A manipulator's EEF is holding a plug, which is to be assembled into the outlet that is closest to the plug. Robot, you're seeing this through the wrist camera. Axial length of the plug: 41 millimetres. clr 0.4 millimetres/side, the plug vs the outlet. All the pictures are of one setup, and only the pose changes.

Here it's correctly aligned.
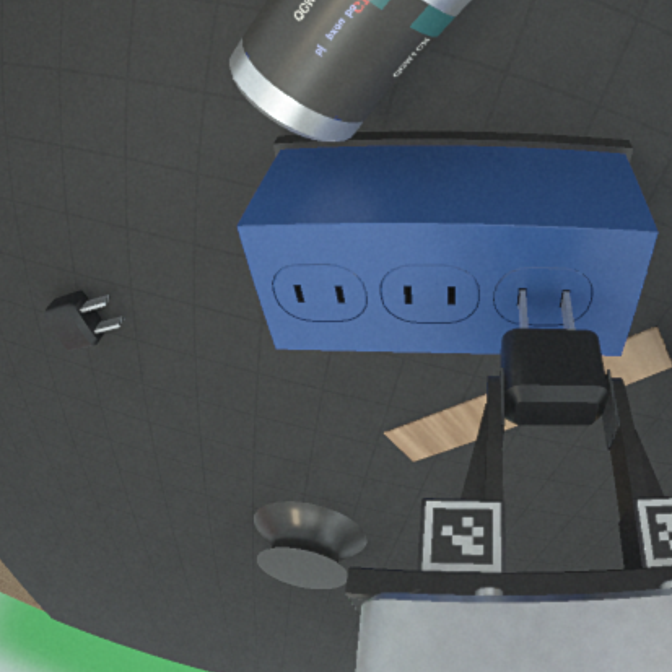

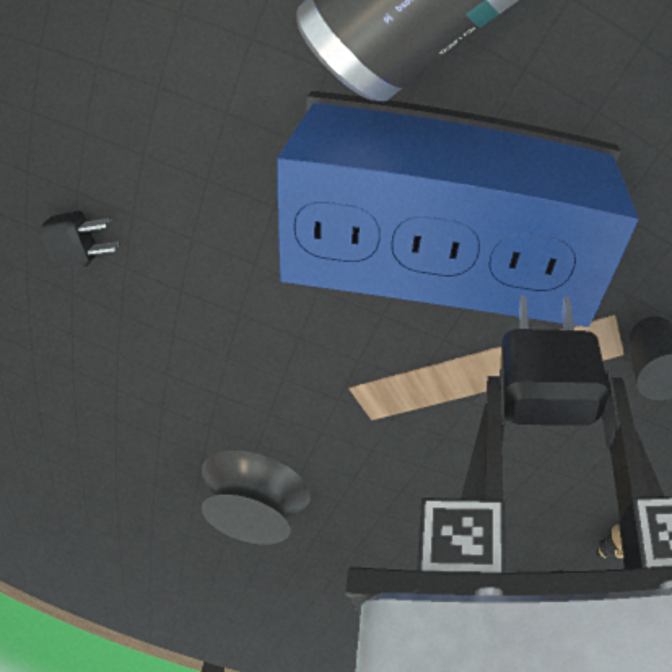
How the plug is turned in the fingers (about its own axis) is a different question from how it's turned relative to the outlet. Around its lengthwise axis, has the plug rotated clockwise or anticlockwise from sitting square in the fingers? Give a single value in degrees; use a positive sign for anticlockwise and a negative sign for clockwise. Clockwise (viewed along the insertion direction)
0
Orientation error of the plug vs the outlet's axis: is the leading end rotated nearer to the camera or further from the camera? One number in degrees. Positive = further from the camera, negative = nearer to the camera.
3
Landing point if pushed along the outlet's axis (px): (537, 249)

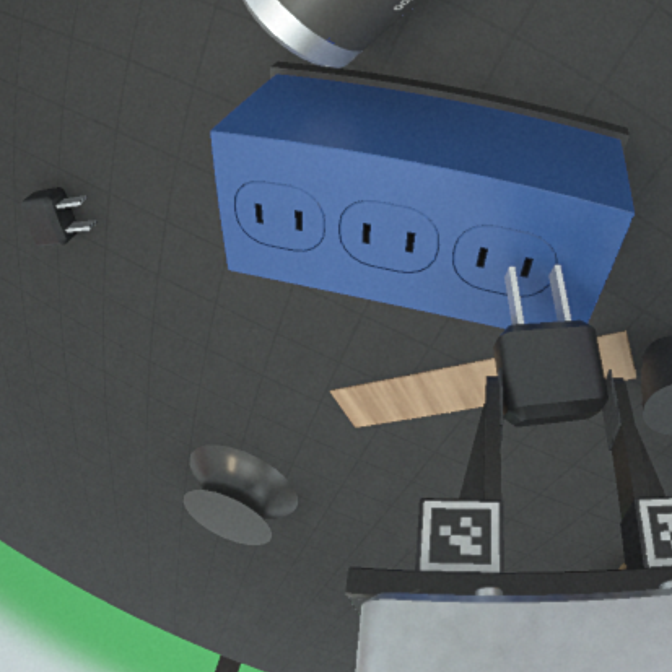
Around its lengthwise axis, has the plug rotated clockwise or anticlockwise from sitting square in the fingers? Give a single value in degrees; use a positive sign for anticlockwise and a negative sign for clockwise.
-7
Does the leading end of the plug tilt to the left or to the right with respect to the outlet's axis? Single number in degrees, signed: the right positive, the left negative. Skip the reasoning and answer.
-15
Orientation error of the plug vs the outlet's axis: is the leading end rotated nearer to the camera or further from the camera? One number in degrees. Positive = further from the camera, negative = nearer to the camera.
-26
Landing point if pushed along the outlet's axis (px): (532, 262)

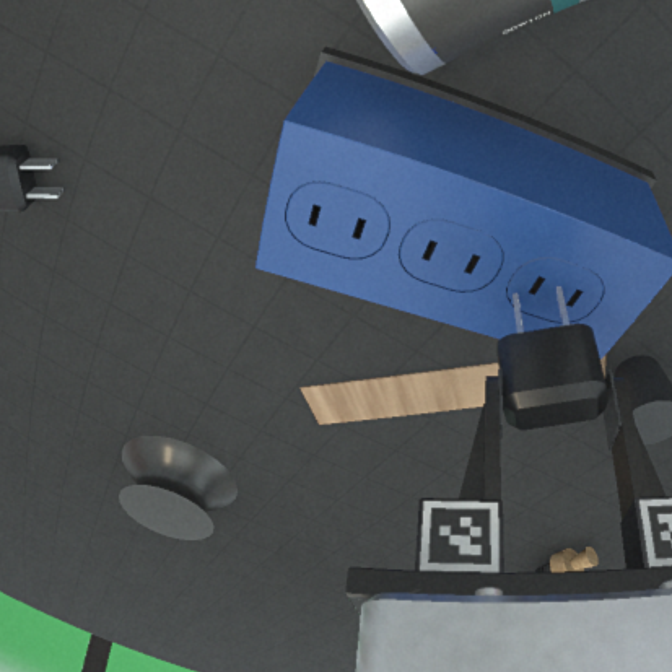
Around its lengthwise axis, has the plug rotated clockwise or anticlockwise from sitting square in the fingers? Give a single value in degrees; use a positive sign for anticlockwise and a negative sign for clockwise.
12
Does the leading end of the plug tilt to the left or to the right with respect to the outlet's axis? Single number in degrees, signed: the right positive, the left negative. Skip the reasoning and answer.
-3
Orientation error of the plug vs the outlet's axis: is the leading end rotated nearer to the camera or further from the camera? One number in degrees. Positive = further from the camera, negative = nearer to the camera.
-2
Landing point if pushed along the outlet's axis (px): (537, 290)

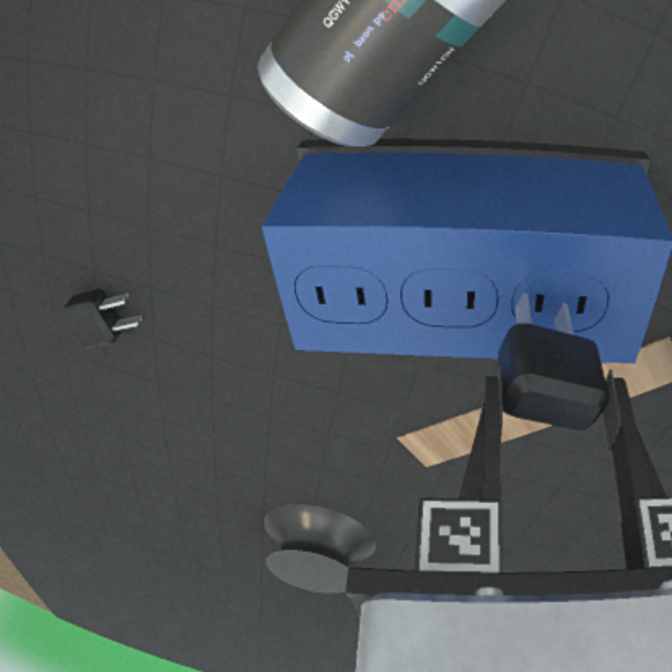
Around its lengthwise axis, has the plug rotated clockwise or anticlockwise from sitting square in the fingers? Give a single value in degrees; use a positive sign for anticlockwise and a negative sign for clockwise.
-17
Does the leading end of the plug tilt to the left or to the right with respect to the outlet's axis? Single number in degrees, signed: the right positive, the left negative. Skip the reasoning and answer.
-3
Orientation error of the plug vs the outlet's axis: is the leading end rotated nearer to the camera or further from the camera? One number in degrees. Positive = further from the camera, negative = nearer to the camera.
4
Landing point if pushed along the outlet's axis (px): (541, 303)
